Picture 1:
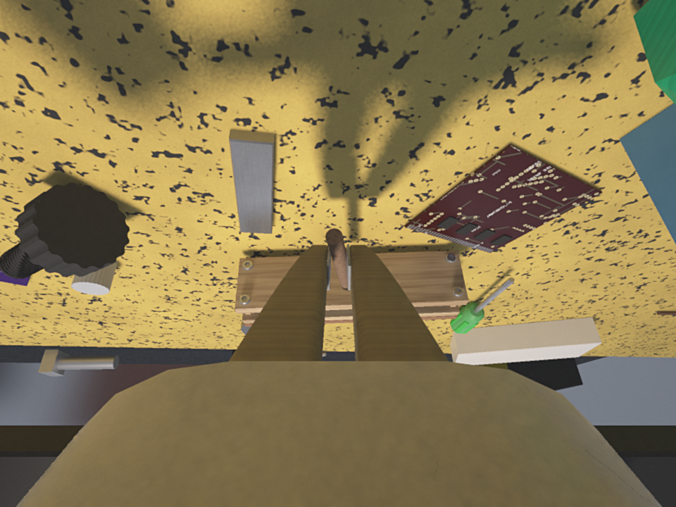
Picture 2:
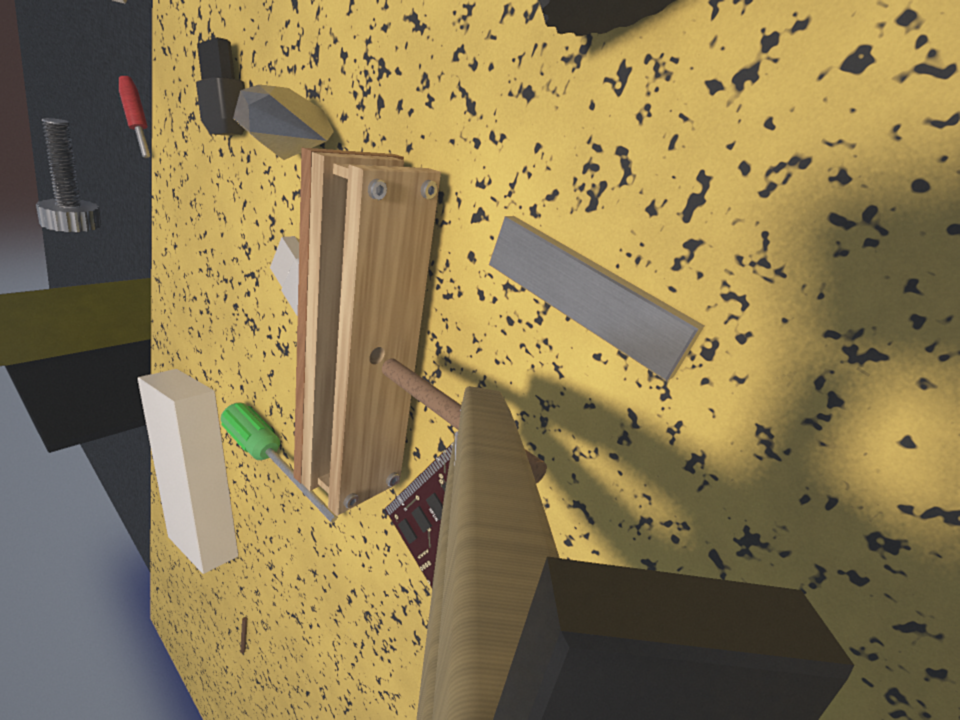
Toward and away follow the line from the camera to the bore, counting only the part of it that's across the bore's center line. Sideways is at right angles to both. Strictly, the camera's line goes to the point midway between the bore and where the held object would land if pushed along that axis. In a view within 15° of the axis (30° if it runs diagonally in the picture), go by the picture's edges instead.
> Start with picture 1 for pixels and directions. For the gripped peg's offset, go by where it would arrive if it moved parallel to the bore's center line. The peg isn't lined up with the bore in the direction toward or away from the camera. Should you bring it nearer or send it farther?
Farther
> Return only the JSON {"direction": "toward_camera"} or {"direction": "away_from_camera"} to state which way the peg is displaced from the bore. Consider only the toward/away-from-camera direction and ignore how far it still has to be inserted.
{"direction": "toward_camera"}
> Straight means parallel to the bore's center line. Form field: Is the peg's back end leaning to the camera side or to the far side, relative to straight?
The back end leans 10.2° to the camera side.
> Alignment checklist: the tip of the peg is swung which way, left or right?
right
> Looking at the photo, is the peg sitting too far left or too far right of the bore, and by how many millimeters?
Too far left, 0.8 mm
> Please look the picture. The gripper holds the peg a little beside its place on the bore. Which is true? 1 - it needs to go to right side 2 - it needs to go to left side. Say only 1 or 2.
1
